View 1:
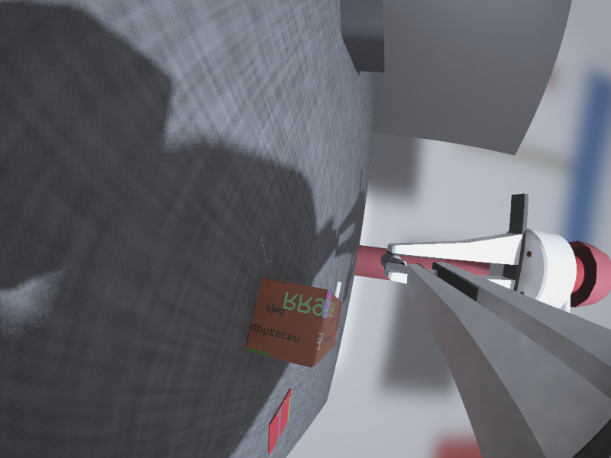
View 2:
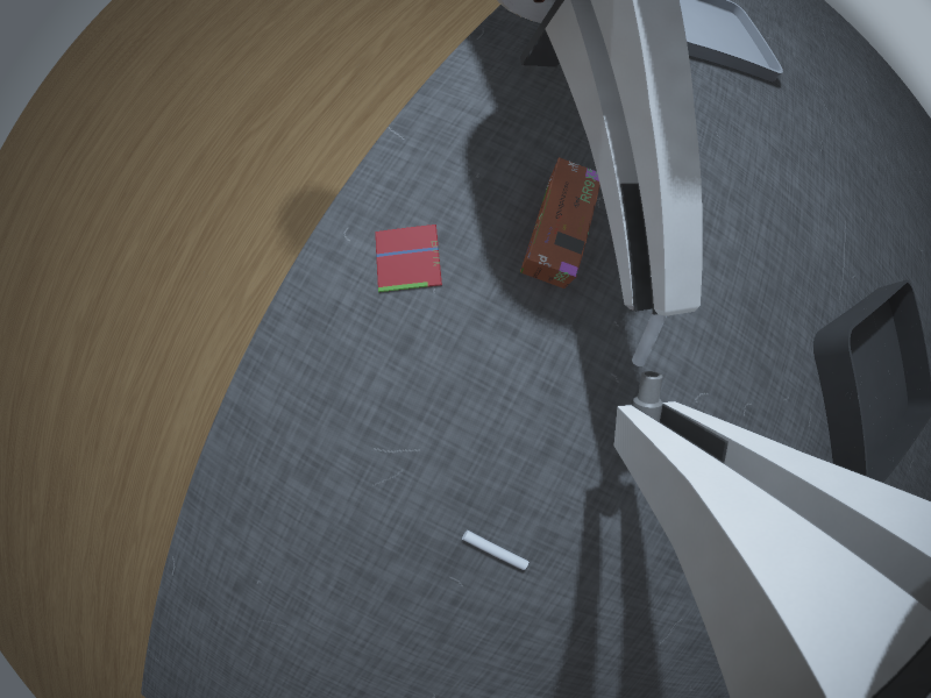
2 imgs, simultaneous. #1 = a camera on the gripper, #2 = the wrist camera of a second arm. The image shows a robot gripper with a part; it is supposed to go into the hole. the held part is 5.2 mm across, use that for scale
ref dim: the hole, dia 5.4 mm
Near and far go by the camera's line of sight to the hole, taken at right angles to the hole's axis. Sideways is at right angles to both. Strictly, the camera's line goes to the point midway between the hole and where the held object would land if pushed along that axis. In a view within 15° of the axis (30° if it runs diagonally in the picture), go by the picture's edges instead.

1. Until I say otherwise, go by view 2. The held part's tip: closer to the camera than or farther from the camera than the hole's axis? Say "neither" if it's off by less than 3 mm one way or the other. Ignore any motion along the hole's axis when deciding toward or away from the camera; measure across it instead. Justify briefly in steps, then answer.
View 2: tip at (638, 361), hole at (652, 374)
View 1: tip at (388, 266), hole at (401, 266)
Let g be the gap along the axis, d the offset away from view 2's camera, and s the offset to the right in view 2
s ≈ -5.6 mm
In view 2 it looks 4.0 mm out along the axis: 0.95 g + 0.31 d + 0.01 s = 4.0
In view 1 it looks -7.9 mm out along the axis: 0.5 g - 0.85 d + 0.19 s = -7.9
Solving: g = 1.4 mm, d = 8.9 mm
Final answer: farther
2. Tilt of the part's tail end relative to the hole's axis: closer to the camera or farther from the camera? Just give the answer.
closer
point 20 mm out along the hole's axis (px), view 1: (417, 272)
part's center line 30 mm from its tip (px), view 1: (429, 274)
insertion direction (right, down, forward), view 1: [-0.09, -0.06, 0.99]
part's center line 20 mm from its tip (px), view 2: (657, 319)
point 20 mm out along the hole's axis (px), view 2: (658, 317)
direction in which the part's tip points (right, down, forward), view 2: [-0.05, 0.73, 0.68]
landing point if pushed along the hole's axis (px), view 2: (637, 365)
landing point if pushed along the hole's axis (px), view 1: (387, 266)
